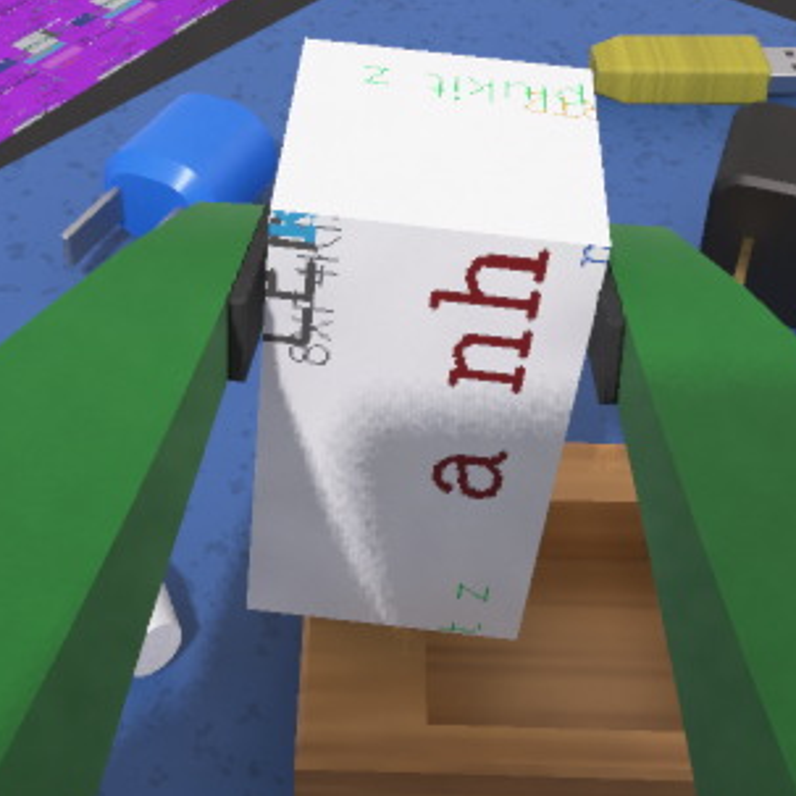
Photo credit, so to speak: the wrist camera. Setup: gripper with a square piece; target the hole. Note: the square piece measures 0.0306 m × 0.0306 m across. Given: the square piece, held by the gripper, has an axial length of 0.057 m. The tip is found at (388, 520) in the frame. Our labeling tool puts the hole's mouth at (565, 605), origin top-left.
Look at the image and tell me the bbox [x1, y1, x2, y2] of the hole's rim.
[422, 496, 733, 733]

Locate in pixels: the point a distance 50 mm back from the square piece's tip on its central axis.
(436, 188)

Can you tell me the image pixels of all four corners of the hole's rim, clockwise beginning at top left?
(422, 496), (683, 503), (733, 733), (426, 724)

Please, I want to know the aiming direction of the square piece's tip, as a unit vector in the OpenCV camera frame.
[-0.08, 0.80, 0.60]

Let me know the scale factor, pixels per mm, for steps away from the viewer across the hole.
6.6

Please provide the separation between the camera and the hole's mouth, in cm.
18.4 cm

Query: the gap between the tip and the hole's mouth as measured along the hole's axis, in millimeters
7.9 mm

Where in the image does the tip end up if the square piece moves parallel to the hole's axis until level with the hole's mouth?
(387, 563)

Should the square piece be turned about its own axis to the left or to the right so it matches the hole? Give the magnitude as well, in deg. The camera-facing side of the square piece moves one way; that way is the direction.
Right, 3°

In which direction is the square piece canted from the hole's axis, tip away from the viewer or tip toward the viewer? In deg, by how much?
Away, 1°

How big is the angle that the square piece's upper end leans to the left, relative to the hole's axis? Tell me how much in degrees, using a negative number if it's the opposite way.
-4

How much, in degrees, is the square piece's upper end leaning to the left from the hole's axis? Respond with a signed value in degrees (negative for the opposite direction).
-4

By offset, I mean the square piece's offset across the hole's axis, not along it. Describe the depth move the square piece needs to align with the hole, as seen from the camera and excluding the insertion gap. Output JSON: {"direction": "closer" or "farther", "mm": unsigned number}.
{"direction": "closer", "mm": 3.2}
